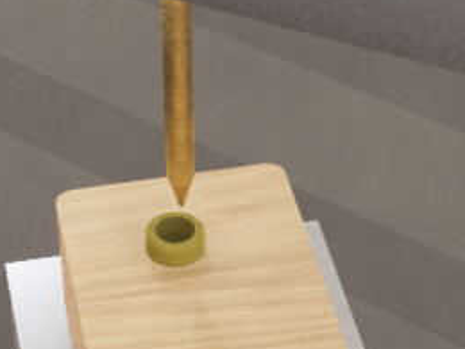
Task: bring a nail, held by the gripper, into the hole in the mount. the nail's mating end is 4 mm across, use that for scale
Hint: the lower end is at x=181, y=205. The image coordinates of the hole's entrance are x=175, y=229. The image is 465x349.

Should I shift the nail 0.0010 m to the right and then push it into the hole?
Not yet. That move goes the wrong way. Move the nail 0.0010 m to the left. Then guide it straight in.
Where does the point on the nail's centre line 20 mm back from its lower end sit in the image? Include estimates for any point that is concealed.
x=178, y=94
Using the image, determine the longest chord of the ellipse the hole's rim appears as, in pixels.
40
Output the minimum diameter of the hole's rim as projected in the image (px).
27
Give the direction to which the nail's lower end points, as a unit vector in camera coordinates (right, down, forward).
[0.06, 0.75, 0.66]
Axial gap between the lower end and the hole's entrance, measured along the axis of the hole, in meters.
0.0044 m
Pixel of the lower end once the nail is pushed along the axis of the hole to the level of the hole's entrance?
x=182, y=228
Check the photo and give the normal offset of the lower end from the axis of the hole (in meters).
0.0010
